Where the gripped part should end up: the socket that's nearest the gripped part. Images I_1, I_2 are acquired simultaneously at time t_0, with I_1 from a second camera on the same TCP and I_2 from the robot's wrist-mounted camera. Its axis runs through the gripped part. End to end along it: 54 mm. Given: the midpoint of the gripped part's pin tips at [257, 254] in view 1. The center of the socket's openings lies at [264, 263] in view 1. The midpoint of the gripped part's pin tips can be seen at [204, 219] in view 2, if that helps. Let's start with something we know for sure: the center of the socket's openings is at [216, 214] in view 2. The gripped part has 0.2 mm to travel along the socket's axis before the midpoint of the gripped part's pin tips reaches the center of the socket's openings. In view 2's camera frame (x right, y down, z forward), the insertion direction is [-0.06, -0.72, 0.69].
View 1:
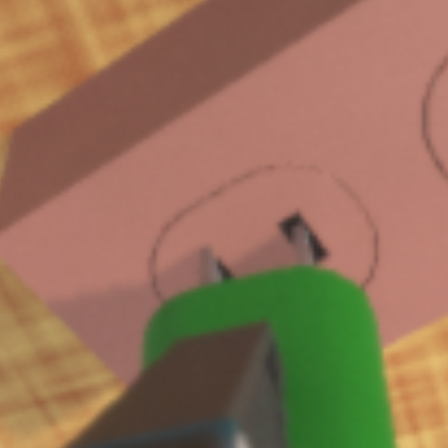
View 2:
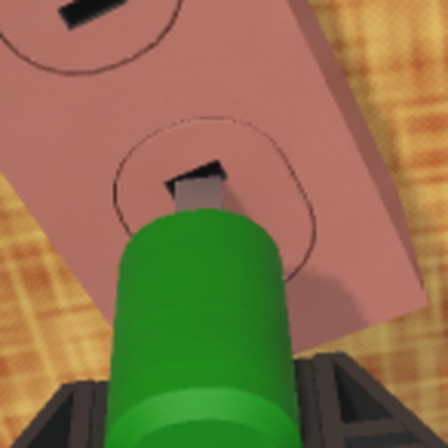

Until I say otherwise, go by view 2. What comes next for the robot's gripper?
Twist the gripped part 18.9 deg anticlockwise, as seen from its rear end. Shift the gripped part 1.6 mm to the right and 0.7 mm toward the viewer. Then slide it straight in.
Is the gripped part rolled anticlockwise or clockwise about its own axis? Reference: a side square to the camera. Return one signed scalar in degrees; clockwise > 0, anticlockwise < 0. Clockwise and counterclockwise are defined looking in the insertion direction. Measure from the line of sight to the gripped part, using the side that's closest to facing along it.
-6.7
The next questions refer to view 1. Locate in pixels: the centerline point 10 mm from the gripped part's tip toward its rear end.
[259, 298]
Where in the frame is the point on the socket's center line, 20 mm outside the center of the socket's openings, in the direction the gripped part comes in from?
[268, 355]
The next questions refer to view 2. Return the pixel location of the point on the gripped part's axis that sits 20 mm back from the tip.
[206, 306]
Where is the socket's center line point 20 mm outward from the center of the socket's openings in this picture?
[219, 301]
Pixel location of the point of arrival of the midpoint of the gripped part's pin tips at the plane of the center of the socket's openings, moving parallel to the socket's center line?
[204, 219]
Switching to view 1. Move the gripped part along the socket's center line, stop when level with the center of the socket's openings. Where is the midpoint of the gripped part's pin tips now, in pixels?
[257, 253]
